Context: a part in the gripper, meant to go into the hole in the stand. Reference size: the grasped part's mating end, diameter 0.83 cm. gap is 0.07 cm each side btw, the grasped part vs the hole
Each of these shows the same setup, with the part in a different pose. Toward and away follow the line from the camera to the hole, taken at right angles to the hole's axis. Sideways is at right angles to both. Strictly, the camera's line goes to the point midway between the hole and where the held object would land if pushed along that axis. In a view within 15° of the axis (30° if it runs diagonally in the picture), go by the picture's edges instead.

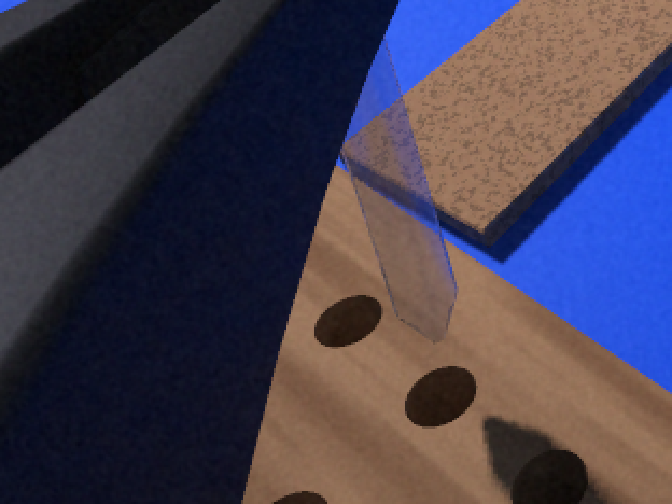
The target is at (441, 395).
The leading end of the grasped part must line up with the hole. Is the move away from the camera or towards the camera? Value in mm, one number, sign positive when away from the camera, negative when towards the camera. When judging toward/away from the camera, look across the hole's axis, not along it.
-1.9

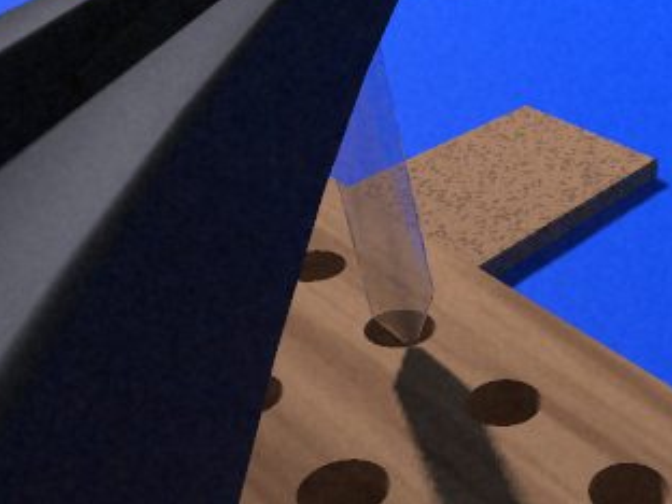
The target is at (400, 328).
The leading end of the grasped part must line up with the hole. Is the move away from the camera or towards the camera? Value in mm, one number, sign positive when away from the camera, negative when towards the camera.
4.3
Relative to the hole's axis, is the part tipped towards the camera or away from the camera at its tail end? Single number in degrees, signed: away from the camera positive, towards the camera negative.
-16

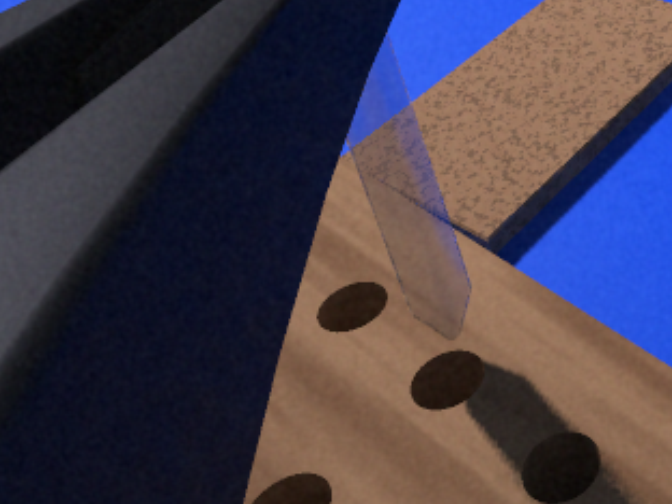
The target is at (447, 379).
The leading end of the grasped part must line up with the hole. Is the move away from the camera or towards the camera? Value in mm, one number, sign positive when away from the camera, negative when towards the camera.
-4.6
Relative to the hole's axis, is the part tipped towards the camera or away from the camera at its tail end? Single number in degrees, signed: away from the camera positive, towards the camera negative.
-1

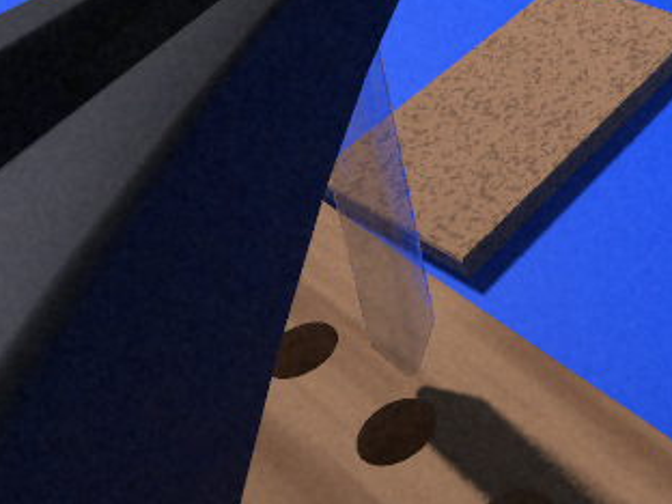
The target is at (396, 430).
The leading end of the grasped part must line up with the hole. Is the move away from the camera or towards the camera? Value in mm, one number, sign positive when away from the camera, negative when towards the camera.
-6.5
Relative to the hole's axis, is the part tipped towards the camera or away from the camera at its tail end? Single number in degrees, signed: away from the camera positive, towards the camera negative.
3

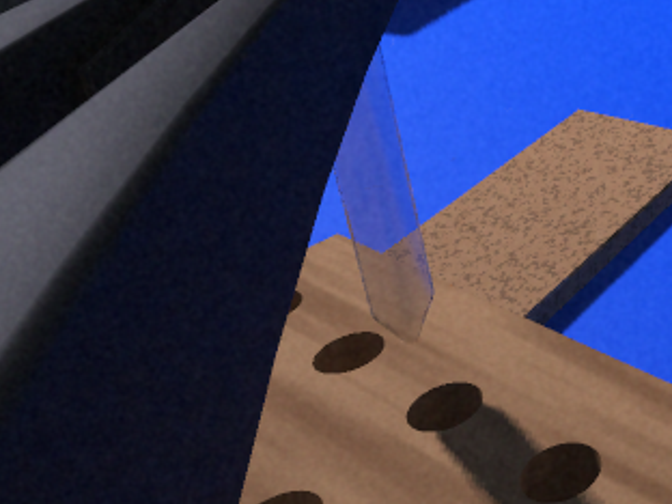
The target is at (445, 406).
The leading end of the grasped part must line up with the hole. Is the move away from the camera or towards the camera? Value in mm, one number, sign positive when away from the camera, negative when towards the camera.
-9.2
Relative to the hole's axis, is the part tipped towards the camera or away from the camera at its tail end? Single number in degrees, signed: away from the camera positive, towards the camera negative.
-15

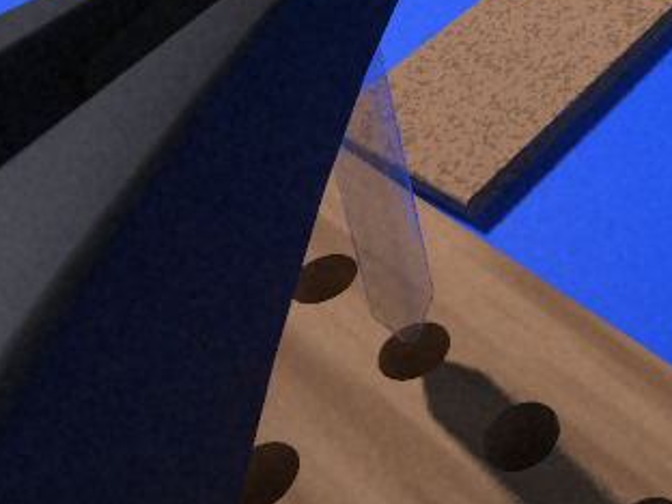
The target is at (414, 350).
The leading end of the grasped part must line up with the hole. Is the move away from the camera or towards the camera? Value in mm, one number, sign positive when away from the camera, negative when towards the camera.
0.0
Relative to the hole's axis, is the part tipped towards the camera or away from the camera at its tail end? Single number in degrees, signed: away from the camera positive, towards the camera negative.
0
